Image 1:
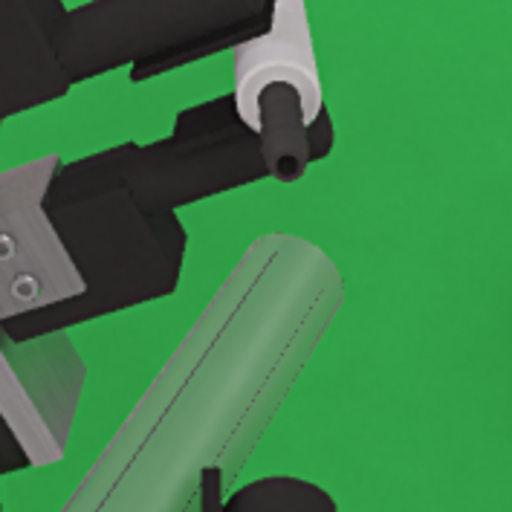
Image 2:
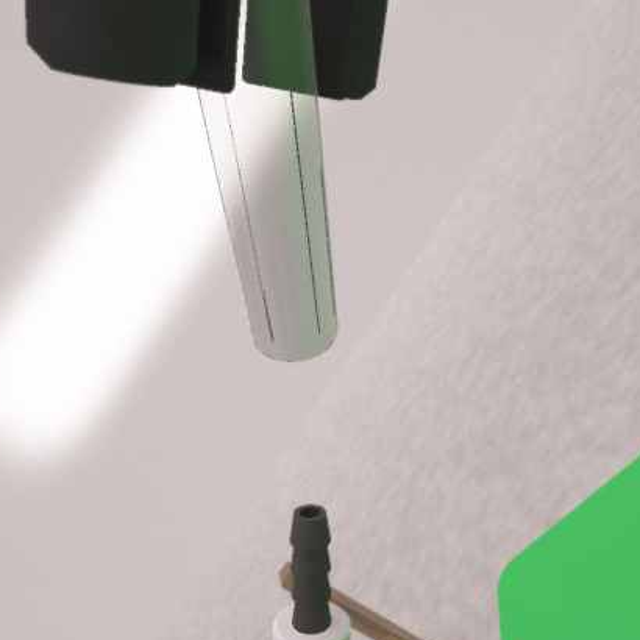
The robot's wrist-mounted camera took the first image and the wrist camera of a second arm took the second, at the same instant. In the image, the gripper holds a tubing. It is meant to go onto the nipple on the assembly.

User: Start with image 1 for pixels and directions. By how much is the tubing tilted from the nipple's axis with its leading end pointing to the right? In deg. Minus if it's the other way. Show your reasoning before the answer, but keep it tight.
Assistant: Leading end at (296, 274)
30 mm back along its center line: (157, 485)
If it were straight, that would be at (320, 469)
The difference has a component of 166.8 px to the left
At about 11.48 px/mm, that's 166.8 / 11.48 = 14.5 mm
Its tail end leans asin(14.5 / 30) = 29° that way, so its leading end points to the right
=> 29

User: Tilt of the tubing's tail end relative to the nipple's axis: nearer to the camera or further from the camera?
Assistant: Further

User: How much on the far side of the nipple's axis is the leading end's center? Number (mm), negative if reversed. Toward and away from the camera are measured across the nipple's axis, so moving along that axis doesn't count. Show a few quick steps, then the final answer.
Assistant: Image 1: leading end at (296, 274), nipple at (287, 165)
Image 2: leading end at (294, 331), nipple at (309, 512)
Let g be the gap along the axis, d the offset away from image 1's camera, and s the offset to the right in image 1
s ≈ -0.6 mm
In image 1 it looks 11.5 mm out along the axis: 0.47 g + 0.88 d = 11.5
In image 2 it looks 23.1 mm out along the axis: 0.86 g - 0.19 d + 0.47 s = 23.1
Solving: g = 26.9 mm, d = -1.3 mm
=> -1.3
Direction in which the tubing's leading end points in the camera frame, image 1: [0.47, -0.46, 0.76]
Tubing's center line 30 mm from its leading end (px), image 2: (261, 113)
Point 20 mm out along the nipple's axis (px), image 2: (307, 380)
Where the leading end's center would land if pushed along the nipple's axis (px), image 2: (299, 513)
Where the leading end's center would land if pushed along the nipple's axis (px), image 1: (281, 156)
